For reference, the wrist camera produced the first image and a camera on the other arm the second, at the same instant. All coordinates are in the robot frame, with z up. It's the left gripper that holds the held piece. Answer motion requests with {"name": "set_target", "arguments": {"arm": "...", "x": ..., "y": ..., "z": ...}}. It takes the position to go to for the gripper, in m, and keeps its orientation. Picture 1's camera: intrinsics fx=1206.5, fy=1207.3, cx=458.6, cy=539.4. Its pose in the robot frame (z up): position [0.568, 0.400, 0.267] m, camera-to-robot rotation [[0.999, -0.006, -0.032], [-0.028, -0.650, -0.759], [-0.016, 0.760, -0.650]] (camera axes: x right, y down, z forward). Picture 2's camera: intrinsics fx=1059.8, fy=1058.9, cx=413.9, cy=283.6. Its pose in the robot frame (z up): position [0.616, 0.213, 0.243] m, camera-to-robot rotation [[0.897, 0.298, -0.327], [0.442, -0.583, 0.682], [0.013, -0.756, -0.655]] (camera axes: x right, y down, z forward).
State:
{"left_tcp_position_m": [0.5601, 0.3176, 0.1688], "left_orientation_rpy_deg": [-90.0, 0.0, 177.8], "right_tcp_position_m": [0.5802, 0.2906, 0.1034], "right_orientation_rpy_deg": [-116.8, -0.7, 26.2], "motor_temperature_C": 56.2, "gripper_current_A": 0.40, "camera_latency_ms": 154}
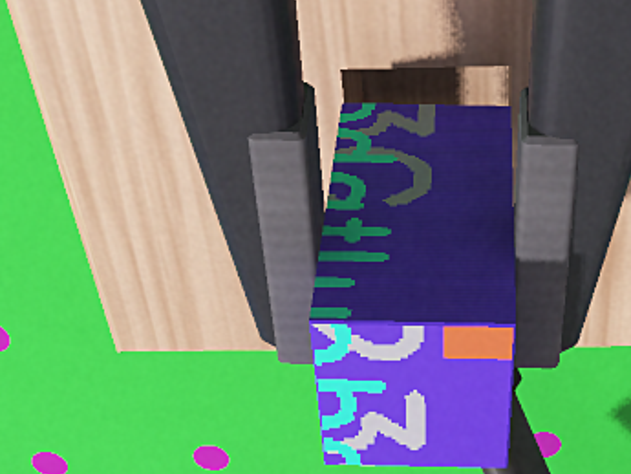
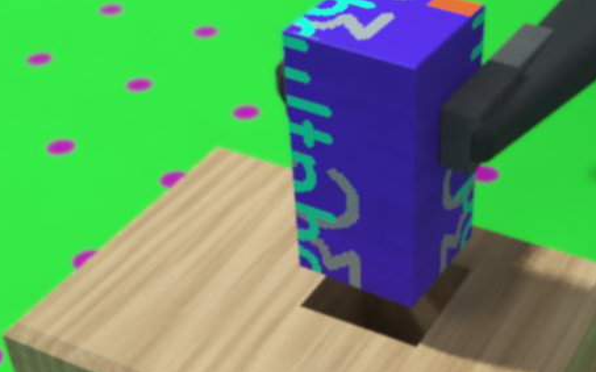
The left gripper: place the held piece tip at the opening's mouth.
{"name": "set_target", "arguments": {"arm": "left", "x": 0.5601, "y": 0.3176, "z": 0.1618}}
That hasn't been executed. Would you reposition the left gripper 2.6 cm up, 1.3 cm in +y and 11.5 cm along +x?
{"name": "set_target", "arguments": {"arm": "left", "x": 0.6751, "y": 0.3306, "z": 0.1948}}
